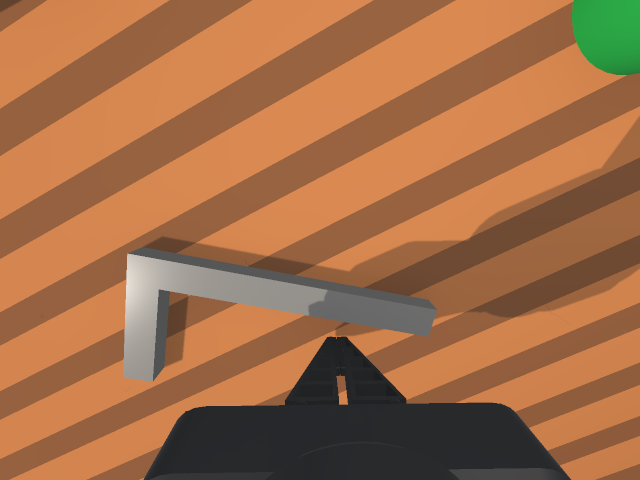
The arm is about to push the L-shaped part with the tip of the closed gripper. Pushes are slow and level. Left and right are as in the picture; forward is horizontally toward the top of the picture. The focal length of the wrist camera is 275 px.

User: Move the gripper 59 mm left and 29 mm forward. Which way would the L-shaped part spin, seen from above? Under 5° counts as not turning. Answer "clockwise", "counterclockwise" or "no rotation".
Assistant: no rotation
